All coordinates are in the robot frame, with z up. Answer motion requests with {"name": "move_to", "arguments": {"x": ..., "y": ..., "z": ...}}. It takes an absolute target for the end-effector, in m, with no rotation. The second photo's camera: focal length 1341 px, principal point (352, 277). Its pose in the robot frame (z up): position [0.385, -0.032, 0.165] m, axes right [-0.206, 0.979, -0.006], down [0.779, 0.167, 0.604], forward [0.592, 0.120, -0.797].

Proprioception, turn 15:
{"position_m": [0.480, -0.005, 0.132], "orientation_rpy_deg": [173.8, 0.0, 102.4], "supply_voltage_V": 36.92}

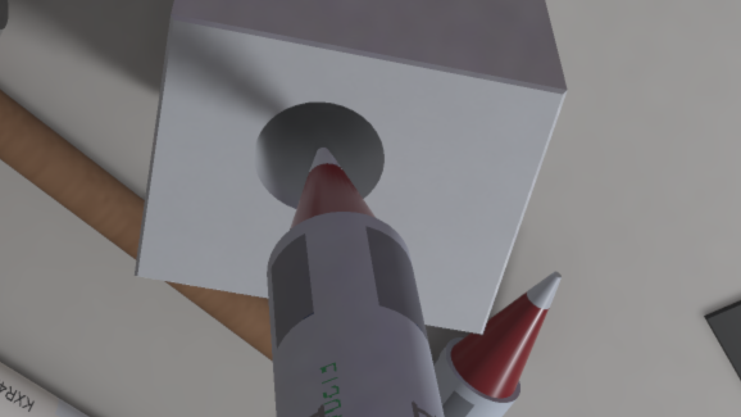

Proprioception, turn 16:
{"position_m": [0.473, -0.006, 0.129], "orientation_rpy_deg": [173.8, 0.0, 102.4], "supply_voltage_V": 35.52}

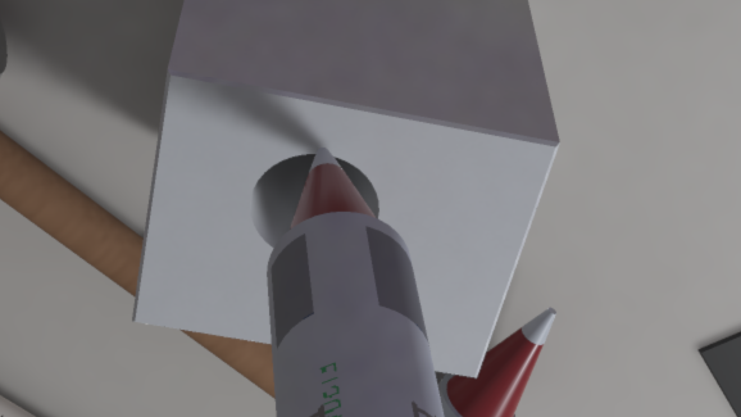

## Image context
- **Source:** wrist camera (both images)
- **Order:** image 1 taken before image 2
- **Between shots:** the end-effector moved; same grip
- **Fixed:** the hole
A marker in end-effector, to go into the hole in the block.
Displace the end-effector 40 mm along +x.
{"name": "move_to", "arguments": {"x": 0.513, "y": -0.006, "z": 0.129}}
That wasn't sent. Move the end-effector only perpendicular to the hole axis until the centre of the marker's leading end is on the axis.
{"name": "move_to", "arguments": {"x": 0.482, "y": -0.005, "z": 0.129}}
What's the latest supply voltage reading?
35.52 V
